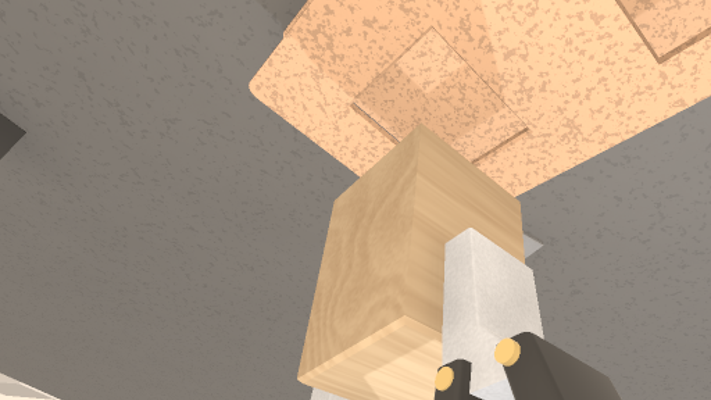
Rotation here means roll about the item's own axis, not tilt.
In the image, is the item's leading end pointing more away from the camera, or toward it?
away

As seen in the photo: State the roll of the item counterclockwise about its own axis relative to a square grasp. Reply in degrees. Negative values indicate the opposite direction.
0

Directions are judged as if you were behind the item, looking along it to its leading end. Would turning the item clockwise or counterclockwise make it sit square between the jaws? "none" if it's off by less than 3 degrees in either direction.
none
